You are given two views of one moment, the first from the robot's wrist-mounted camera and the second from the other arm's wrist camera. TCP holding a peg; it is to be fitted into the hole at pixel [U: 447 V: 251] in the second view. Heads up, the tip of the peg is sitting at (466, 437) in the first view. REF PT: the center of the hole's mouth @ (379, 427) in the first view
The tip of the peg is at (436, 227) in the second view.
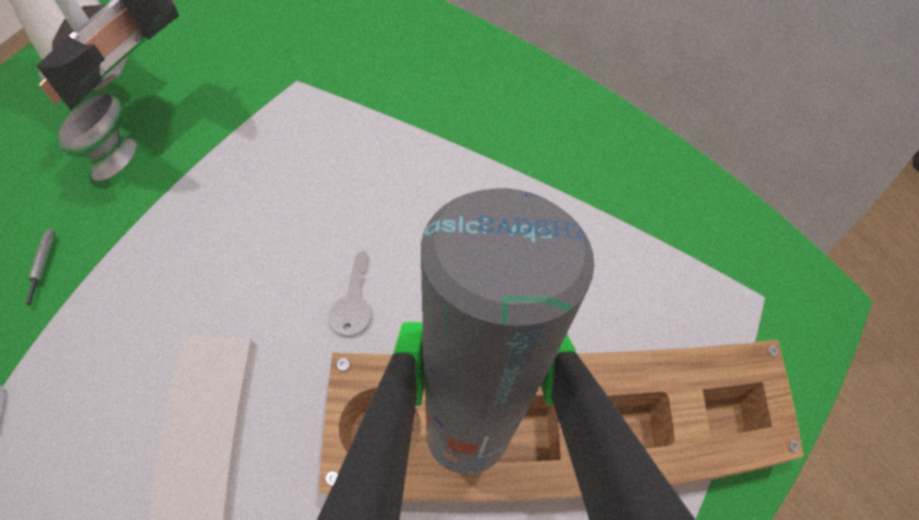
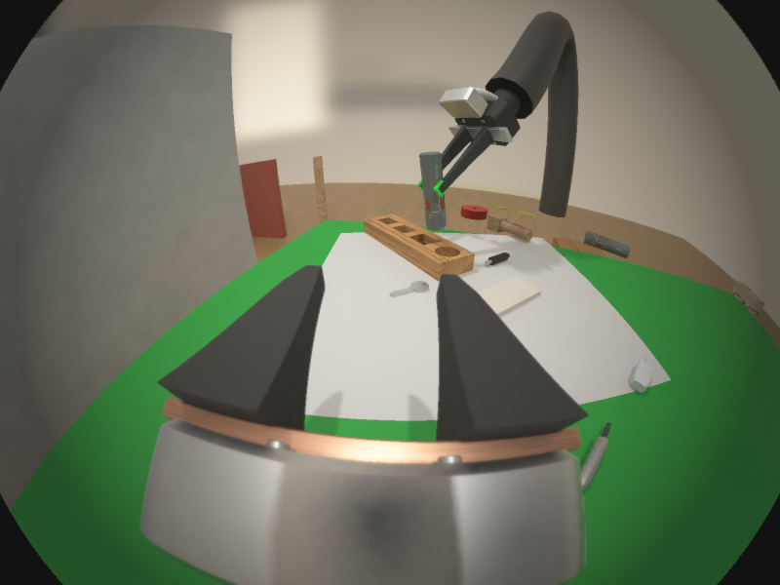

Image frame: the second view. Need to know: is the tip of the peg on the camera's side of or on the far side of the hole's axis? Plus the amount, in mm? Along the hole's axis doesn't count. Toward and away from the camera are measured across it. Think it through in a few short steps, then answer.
The second view: bottom at (436, 227), hole at (447, 251)
The first view: bottom at (466, 437), hole at (379, 427)
Let g be the gap along the axis, d the offset away from the second view's camera, and s the offset to the right in the second view
s ≈ -15.9 mm
In the second view it looks 30.1 mm out along the axis: 0.92 g + 0.39 d + 0.01 s = 30.1
In the first view it looks -19.8 mm out along the axis: 0.26 g - 0.96 d - 0.14 s = -19.8
Solving: g = 20.8 mm, d = 28.6 mm
Answer: Far side, 28.6 mm
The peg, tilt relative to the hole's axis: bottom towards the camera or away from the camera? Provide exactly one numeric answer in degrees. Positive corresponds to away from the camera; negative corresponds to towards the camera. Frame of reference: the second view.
2
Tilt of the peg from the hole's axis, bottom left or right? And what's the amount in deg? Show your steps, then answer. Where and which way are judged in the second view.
Bottom at (436, 227)
50 mm back along its center line: (433, 189)
If it were straight, that would be at (438, 188)
The difference has a component of 4.6 px left
At about 0.82 px/mm, that's 4.6 / 0.82 = 5.6 mm
Its rear end leans asin(5.6 / 50) = 6° that way, so its bottom points right
Answer: Right, 6°
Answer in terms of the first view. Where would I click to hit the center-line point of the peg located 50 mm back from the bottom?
(481, 374)
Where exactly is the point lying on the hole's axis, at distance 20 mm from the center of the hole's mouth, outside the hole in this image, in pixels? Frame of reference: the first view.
(369, 414)
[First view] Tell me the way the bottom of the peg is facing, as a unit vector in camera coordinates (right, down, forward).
[-0.05, 0.63, 0.78]
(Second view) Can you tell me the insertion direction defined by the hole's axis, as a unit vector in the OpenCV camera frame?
[0.02, 0.85, 0.53]
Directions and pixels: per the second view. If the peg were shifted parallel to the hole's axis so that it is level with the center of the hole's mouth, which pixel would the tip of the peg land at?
(435, 242)
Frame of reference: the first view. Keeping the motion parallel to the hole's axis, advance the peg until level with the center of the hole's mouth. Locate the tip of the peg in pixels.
(465, 447)
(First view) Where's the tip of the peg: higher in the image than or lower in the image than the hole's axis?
Lower
